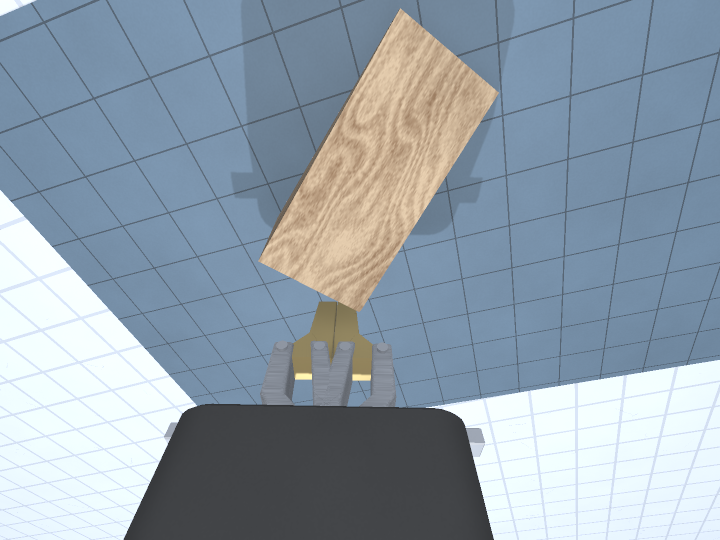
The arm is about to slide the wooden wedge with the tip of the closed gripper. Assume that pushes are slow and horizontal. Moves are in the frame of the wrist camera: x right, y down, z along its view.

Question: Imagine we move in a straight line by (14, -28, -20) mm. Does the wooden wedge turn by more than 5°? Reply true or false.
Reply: true

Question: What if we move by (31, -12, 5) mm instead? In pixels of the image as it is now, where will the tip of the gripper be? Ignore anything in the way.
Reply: (398, 286)
